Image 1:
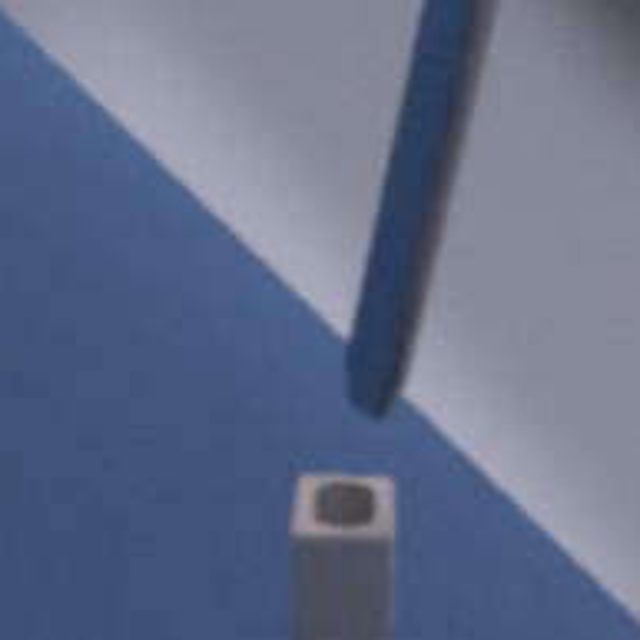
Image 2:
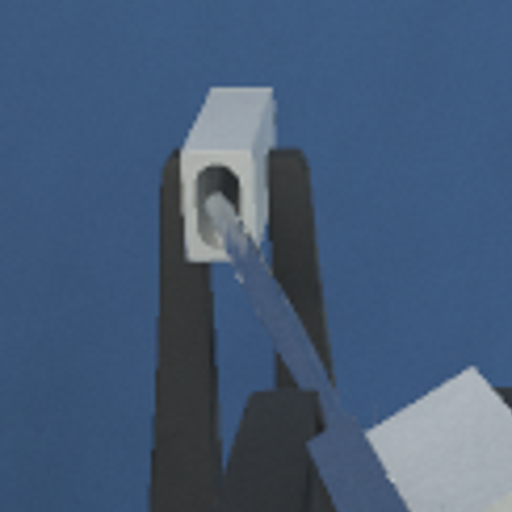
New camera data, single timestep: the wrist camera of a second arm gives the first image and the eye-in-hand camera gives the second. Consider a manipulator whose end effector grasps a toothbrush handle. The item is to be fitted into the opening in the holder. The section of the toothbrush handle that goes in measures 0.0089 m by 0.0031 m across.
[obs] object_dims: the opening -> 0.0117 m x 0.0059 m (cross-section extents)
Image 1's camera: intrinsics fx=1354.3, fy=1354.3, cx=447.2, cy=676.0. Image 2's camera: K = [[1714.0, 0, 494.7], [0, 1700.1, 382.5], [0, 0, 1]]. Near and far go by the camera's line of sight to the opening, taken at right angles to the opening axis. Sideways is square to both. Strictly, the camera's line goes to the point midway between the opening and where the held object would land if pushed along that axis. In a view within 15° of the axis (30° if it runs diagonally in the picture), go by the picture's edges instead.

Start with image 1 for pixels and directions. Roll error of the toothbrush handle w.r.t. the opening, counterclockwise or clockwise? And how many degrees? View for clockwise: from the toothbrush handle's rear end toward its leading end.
Counterclockwise, 29.0°
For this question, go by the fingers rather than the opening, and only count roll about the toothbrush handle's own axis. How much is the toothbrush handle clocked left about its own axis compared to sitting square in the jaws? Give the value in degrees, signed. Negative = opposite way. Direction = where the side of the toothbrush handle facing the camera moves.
-29.5
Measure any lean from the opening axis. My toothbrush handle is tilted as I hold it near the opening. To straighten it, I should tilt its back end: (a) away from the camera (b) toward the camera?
b
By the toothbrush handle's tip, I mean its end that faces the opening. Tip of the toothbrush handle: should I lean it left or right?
Right.
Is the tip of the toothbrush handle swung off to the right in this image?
No.
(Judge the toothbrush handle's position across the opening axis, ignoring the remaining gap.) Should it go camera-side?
Yes.
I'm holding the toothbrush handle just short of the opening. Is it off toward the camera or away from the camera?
It's off away from the camera.
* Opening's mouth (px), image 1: (344, 503)
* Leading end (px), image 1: (366, 410)
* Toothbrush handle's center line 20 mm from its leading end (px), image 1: (417, 188)
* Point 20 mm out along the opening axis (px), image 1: (347, 290)
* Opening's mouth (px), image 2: (218, 207)
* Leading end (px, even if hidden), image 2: (226, 218)
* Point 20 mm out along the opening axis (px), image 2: (201, 255)
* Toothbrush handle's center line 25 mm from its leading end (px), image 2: (249, 262)
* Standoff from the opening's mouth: 8.8 mm
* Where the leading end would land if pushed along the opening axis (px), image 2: (232, 199)
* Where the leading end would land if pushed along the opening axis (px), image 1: (364, 499)
